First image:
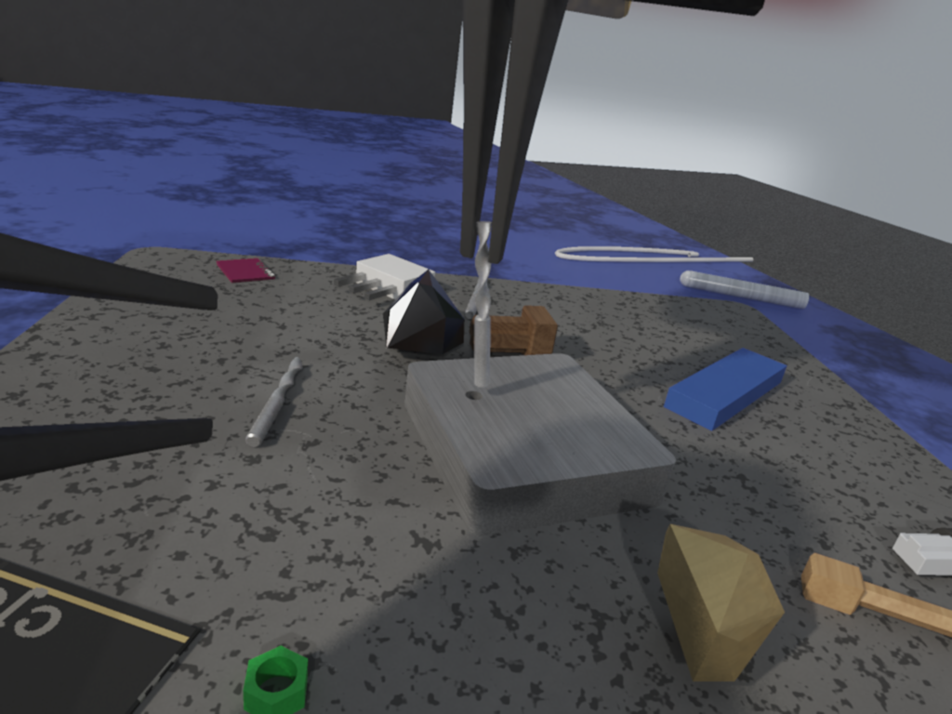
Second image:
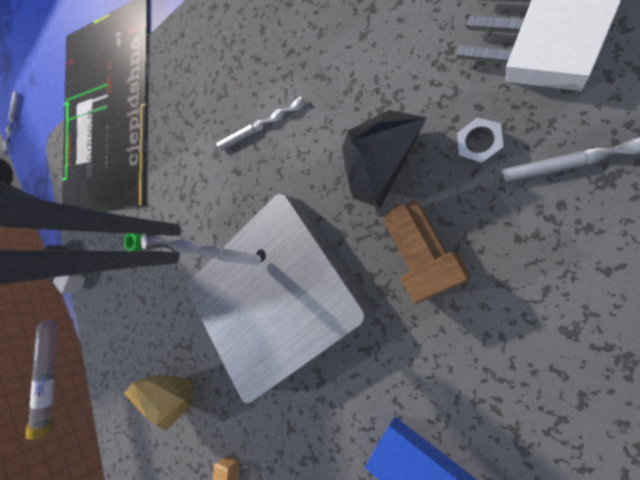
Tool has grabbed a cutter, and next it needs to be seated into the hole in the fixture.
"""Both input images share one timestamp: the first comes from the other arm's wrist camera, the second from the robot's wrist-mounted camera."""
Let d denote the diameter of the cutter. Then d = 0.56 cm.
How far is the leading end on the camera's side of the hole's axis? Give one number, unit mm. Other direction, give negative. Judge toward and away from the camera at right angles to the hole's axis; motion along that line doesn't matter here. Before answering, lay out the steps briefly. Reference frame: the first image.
The first image: leading end at (482, 385), hole at (473, 395)
The second image: leading end at (257, 260), hole at (260, 255)
Let g be the gap along the axis, d the offset away from the first image's camera, and s the offset to the right in the first image
s ≈ 2.5 mm
In the first image it looks 4.3 mm out along the axis: 0.87 g + 0.49 d = 4.3
In the second image it looks 1.8 mm out along the axis: 0.6 g - 0.78 d - 0.16 s = 1.8
Solving: g = 4.6 mm, d = 0.7 mm
=> -0.7

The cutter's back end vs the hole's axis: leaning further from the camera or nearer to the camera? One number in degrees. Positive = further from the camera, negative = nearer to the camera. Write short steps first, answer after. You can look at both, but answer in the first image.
Leading end at (482, 385)
50 mm back along its center line: (483, 254)
If it were straight, that would be at (501, 256)
The difference has a component of 0.4 px further from the camera
At about 0.88 px/mm, that's 0.4 / 0.88 = 0.5 mm
Its back end leans asin(0.5 / 50) = 1° that way, so its leading end points nearer to the camera
=> 1

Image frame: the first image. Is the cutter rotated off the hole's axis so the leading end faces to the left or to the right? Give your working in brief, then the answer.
Leading end at (482, 385)
50 mm back along its center line: (483, 254)
If it were straight, that would be at (501, 256)
The difference has a component of 18.7 px to the left
At about 2.95 px/mm, that's 18.7 / 2.95 = 6.3 mm
Its back end leans asin(6.3 / 50) = 7° that way, so its leading end points to the right
=> Right
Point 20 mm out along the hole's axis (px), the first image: (480, 347)
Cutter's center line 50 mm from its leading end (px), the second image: (171, 245)
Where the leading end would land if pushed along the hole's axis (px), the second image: (262, 260)
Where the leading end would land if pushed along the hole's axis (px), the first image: (480, 395)

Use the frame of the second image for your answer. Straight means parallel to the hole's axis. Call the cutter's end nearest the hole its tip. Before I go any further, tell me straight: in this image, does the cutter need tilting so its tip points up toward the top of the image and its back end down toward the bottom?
Yes

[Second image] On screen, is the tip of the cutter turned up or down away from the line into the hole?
down
